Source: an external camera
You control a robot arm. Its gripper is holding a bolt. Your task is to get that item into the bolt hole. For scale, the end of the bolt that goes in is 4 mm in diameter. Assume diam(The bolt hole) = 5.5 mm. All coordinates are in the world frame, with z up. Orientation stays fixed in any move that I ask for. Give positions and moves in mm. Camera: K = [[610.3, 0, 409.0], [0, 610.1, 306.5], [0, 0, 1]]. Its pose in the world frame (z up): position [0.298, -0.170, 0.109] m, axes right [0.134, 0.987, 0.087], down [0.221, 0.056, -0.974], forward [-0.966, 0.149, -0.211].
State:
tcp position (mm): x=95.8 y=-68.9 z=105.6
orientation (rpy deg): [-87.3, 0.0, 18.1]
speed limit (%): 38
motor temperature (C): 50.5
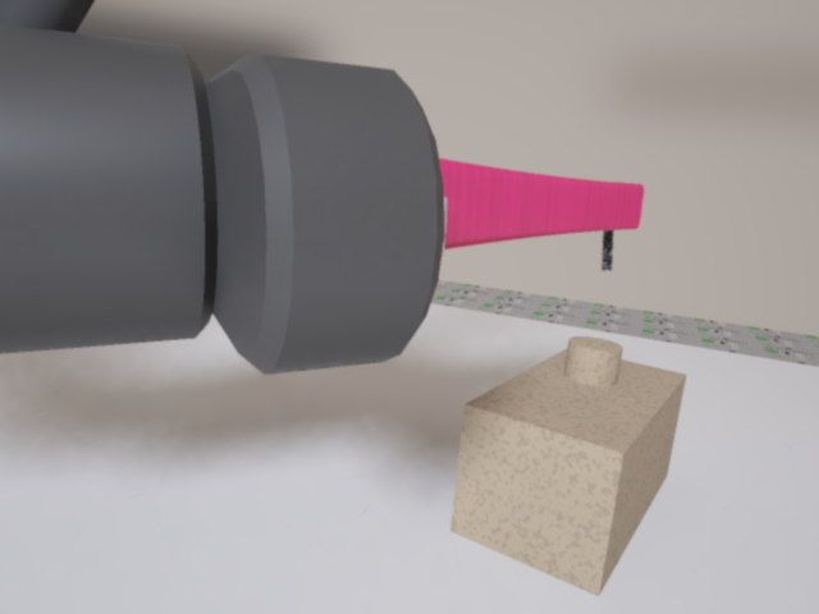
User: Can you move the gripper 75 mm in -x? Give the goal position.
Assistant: x=20.8 y=-68.9 z=105.6
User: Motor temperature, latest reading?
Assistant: 50.5 C
